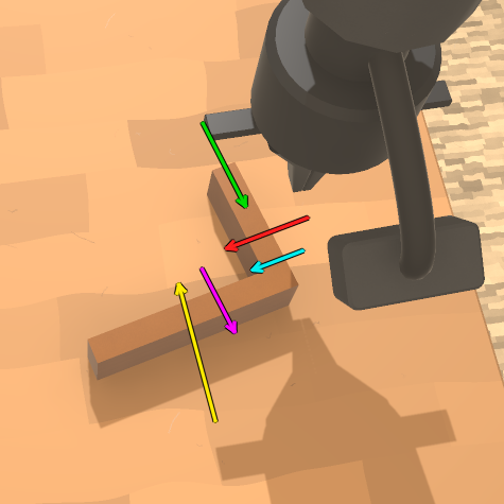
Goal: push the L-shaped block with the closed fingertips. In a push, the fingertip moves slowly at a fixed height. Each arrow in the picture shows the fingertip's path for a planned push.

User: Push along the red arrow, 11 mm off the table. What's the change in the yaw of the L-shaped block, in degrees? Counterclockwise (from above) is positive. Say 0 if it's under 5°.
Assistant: 10
